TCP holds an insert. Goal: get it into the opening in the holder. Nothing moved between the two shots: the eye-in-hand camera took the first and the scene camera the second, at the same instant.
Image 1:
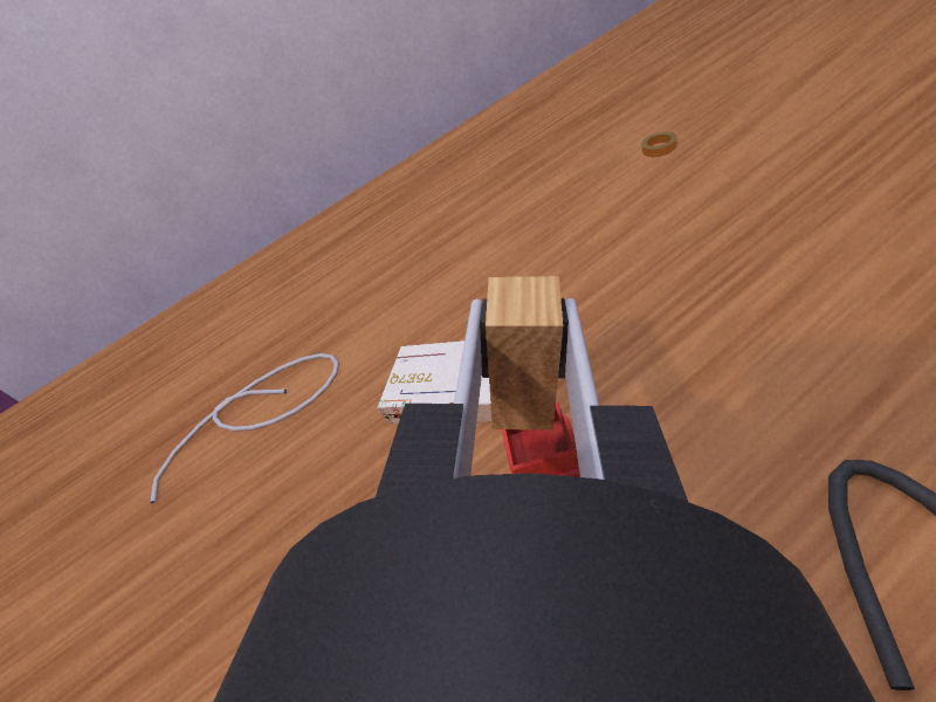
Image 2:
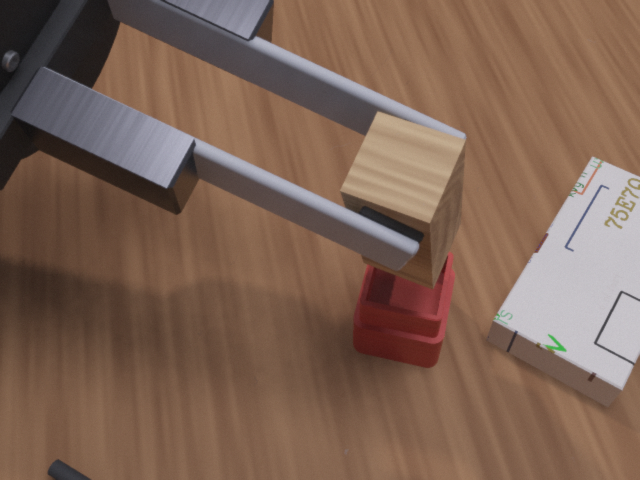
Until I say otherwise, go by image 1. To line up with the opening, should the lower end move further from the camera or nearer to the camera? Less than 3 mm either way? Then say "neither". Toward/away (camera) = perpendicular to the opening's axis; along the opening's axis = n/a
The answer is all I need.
neither
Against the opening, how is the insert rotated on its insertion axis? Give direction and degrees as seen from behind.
Clockwise 12°
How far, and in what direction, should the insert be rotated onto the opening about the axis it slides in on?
12 degrees counterclockwise
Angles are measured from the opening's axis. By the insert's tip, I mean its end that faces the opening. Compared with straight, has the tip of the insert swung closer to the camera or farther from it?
farther
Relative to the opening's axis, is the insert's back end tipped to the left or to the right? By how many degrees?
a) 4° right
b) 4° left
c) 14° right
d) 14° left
c
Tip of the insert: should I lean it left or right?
Right.
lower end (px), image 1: [522, 405]
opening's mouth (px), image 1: [534, 434]
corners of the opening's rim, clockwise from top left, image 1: [503, 420], [554, 404], [569, 449], [513, 465]
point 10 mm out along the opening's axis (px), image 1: [529, 420]
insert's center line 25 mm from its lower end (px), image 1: [522, 363]
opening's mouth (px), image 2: [407, 277]
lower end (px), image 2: [412, 243]
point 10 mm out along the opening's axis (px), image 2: [409, 261]
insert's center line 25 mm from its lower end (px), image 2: [408, 212]
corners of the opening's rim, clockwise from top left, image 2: [380, 241], [448, 255], [436, 315], [365, 300]
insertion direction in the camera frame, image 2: [0.03, 0.55, 0.83]
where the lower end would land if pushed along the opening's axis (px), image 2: [407, 277]
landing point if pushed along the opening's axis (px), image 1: [534, 434]
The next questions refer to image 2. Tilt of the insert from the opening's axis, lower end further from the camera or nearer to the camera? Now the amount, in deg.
14° further
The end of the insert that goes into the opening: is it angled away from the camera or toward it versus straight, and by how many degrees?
Away from the camera, 14°
